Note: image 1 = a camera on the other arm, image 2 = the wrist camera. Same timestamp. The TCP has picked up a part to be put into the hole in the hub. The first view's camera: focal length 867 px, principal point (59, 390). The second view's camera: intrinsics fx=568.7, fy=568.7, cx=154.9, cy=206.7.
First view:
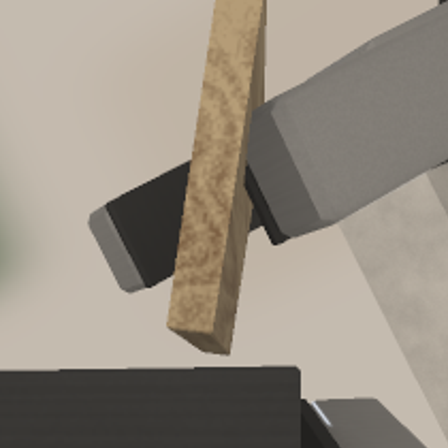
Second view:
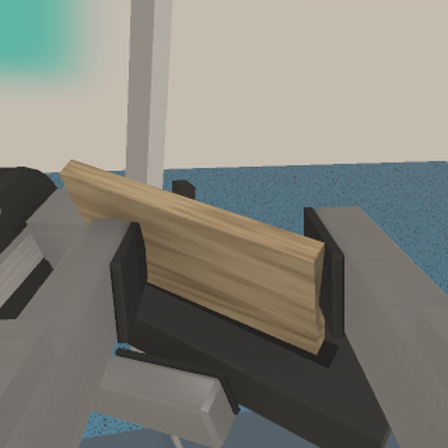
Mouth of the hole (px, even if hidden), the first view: (192, 374)
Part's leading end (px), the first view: (205, 345)
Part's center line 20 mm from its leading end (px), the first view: (228, 192)
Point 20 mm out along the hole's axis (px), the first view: (191, 224)
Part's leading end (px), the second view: (204, 297)
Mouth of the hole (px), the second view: (216, 304)
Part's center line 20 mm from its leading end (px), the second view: (190, 249)
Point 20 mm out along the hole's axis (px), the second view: (210, 248)
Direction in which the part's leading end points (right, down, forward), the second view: [0.22, 0.63, 0.75]
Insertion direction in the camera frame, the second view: [0.14, 0.73, 0.67]
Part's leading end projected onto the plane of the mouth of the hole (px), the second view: (206, 307)
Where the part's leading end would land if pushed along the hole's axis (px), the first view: (206, 374)

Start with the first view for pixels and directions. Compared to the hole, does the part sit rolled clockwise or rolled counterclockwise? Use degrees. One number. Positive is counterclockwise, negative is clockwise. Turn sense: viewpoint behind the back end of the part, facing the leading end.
+1

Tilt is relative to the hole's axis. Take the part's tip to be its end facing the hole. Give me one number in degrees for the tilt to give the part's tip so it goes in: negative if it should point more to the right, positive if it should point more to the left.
-9°

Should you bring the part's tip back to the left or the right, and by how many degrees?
The right, 9°

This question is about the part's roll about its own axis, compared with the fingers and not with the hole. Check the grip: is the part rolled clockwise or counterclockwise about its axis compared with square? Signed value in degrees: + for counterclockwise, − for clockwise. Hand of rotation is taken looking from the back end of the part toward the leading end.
-30

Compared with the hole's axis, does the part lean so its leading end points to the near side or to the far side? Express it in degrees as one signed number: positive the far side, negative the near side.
+1

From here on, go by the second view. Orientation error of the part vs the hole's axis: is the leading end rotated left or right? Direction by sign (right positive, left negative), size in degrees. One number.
+5

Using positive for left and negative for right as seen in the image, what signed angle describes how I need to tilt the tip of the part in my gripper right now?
5°
